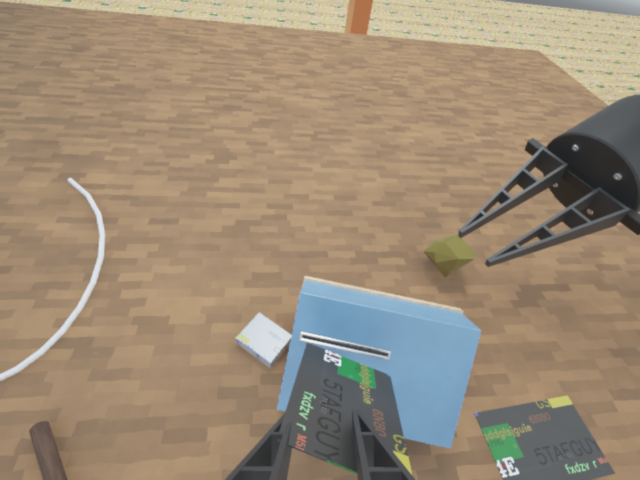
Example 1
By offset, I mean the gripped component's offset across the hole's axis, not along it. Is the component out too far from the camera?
Yes

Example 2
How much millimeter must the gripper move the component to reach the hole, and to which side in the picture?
1.7 mm to the left

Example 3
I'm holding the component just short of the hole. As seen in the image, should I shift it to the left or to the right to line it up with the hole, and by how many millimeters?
To the left, 1.7 mm

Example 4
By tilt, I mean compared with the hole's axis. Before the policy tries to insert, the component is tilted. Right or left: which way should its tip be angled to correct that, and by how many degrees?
Left, 2 degrees

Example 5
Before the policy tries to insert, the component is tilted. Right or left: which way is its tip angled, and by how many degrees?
Right, 2 degrees

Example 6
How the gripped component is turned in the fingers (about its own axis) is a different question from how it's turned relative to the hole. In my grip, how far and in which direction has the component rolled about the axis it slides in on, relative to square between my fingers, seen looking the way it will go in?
21° clockwise

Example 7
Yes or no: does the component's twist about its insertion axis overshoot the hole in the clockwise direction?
Yes
